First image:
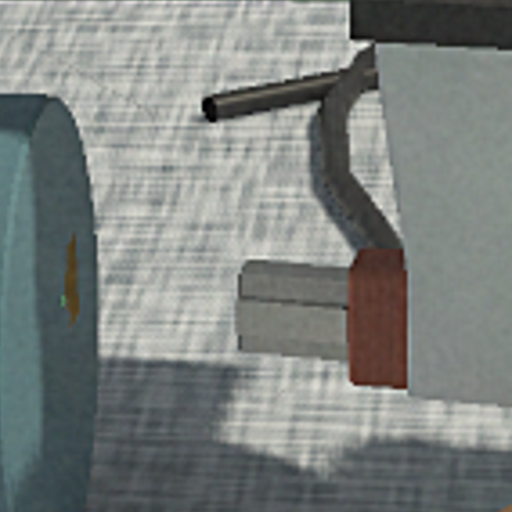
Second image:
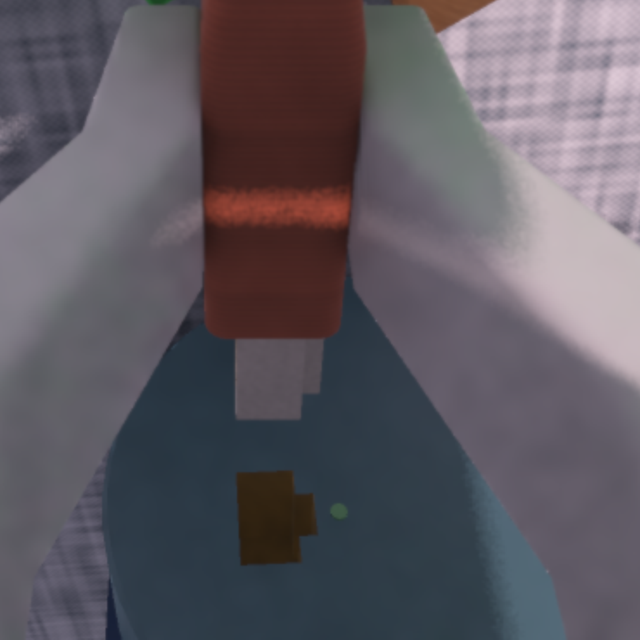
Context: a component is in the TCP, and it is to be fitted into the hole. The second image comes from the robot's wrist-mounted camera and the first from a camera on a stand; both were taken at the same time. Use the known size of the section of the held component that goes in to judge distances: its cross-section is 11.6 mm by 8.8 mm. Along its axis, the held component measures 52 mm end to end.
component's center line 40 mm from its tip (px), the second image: (277, 67)
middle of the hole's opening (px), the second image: (267, 516)
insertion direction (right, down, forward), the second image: [0.02, 0.79, 0.62]
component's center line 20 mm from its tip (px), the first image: (391, 318)
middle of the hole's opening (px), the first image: (72, 280)
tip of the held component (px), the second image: (266, 376)
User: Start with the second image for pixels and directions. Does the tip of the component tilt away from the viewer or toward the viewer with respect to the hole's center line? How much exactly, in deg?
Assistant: toward, 2°
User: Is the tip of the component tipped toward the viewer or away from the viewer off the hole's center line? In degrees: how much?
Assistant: toward, 2°
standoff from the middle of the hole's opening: 0.023 m
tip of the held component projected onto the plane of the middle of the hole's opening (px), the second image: (266, 498)
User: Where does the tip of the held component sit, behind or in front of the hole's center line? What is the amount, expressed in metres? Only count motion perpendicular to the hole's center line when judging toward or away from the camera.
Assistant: behind, 0.002 m
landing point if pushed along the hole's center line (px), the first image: (73, 296)
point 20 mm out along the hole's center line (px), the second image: (268, 414)
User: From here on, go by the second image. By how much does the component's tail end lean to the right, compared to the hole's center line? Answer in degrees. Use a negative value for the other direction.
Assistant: 1
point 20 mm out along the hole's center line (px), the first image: (216, 288)
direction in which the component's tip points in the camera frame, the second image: [0.00, 0.80, 0.59]
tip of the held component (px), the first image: (242, 305)
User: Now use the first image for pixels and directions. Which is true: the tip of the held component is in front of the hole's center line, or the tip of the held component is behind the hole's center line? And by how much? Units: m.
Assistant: behind, 0.001 m
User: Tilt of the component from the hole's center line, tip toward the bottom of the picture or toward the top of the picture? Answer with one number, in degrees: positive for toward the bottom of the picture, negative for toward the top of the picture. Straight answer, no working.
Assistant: -2
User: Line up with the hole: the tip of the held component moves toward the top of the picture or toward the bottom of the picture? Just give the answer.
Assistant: up
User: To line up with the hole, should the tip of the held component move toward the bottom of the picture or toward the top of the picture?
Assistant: up
